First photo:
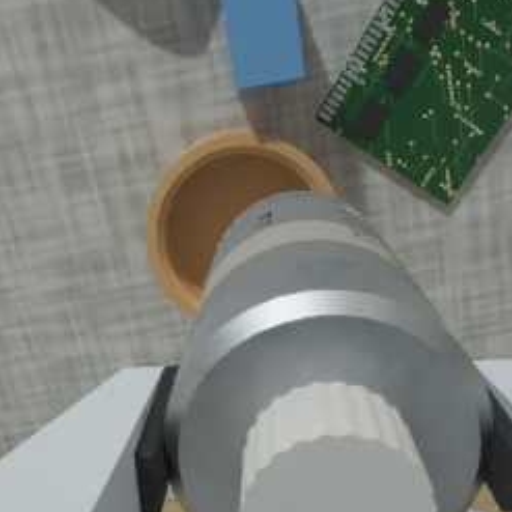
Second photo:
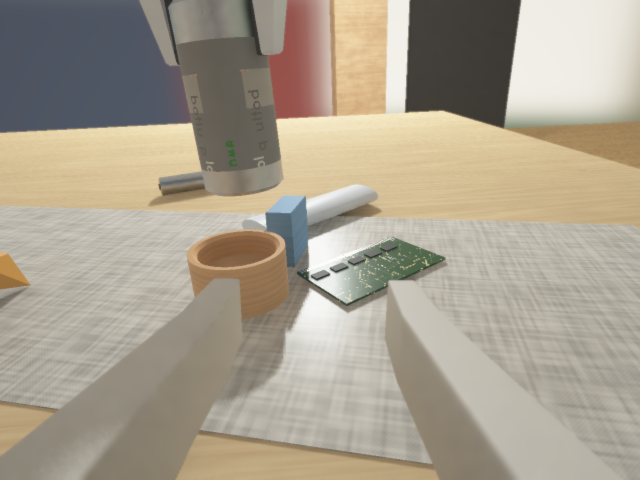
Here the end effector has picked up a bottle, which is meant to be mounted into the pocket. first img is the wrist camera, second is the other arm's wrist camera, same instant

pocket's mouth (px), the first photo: (244, 238)
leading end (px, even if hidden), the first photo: (299, 278)
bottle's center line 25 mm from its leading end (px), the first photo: (304, 314)
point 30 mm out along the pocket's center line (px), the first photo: (247, 266)
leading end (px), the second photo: (245, 186)
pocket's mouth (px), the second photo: (236, 247)
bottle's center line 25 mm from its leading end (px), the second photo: (236, 132)
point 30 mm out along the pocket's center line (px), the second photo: (229, 192)
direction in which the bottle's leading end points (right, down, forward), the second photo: [0.09, 0.92, 0.38]
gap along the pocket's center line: 3.44 cm
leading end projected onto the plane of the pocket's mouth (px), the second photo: (253, 251)
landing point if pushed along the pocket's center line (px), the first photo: (287, 245)
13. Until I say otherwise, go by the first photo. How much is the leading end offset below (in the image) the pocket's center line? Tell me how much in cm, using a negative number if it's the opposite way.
+0.17
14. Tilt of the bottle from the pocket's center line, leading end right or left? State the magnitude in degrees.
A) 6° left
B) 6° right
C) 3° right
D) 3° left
C
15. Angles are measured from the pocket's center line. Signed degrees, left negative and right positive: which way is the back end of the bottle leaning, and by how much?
-3°
